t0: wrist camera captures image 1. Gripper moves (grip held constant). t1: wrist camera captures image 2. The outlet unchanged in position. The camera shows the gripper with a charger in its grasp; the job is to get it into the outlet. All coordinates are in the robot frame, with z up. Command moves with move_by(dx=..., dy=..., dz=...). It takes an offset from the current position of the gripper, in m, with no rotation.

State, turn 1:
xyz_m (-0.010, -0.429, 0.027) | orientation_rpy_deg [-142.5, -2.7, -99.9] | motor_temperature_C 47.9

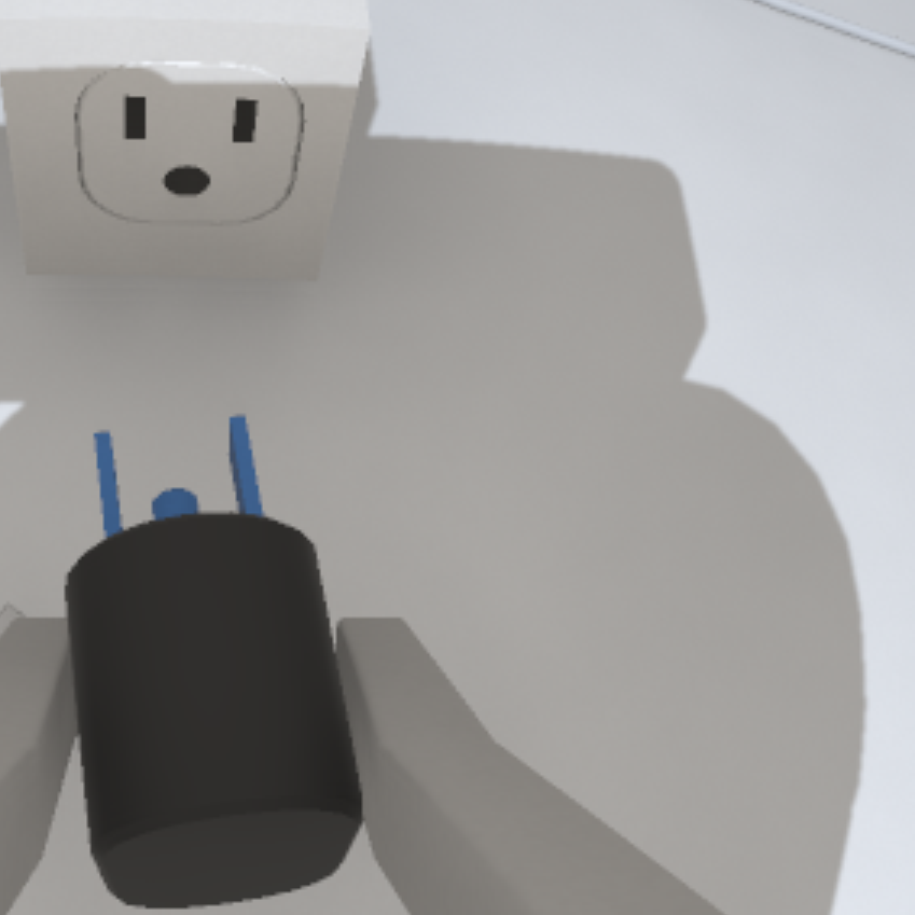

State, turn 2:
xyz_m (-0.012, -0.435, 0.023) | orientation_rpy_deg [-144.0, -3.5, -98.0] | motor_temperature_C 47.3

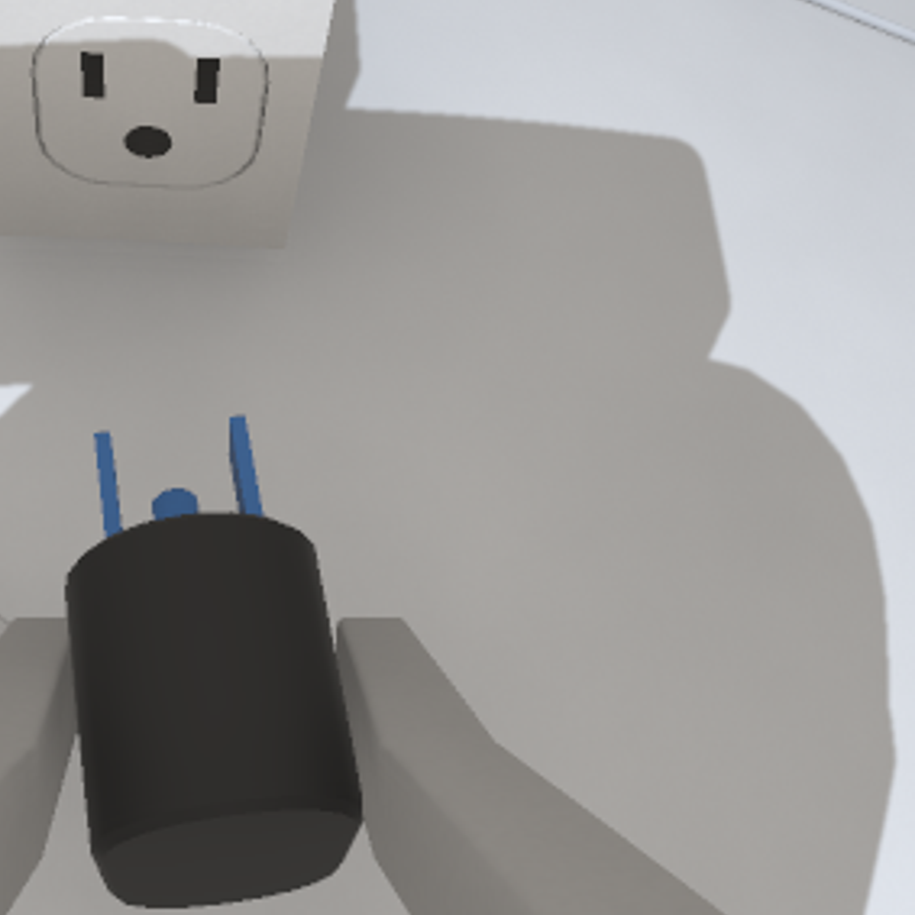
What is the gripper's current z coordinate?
0.023

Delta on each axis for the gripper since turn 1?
(-0.002, -0.006, -0.004)
